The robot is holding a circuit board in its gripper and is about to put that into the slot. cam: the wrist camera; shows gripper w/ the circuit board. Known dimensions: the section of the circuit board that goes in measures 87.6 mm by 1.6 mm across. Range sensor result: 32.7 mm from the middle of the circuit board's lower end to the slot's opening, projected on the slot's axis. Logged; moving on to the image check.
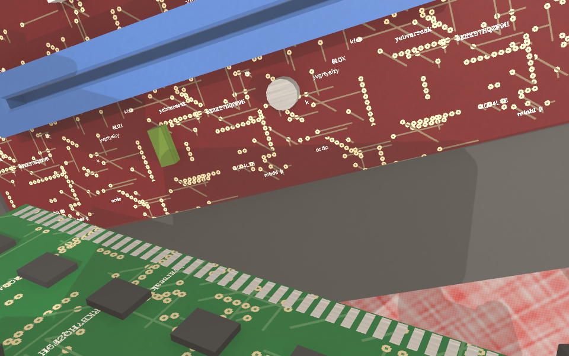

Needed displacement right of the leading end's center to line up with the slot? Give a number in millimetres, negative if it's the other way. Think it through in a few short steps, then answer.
Leading end at x=224, y=269, slot at x=183, y=44
Gap along the axis ≈ 32.7 mm
Pushed straight in, it lands at x=274, y=186
Its miss has a component of 86.4 px right
Scale that way ≈ 4.86 px/mm
Offset = 86.4 / 4.86 = 17.8 mm
Answer: -17.8
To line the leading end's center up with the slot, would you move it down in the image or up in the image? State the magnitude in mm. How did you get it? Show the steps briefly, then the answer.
Leading end at x=224, y=269, slot at x=183, y=44
Gap along the axis ≈ 32.7 mm
Pushed straight in, it lands at x=274, y=186
Its miss has a component of 137.6 px down in the image
Scale that way ≈ 4.95 px/mm
Offset = 137.6 / 4.95 = 27.8 mm
Answer: 27.8 mm up
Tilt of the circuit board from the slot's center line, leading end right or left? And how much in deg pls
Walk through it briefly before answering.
Leading end at x=224, y=269
10 mm back along its center line: x=180, y=311
If it were straight, that would be at x=199, y=311
The difference has a component of 21.7 px left
At about 7.49 px/mm, that's 21.7 / 7.49 = 2.9 mm
Its tail end leans asin(2.9 / 10) = 17° that way, so its leading end points right
Answer: 17 degrees right
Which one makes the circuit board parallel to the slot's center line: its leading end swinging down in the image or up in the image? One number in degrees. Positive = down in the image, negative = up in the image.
5
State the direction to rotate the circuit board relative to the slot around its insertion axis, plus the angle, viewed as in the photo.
counterclockwise, 18°
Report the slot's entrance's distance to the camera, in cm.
10.0 cm
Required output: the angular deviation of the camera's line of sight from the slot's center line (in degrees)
24
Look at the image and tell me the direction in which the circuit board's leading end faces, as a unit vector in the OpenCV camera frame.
[0.48, -0.39, 0.79]
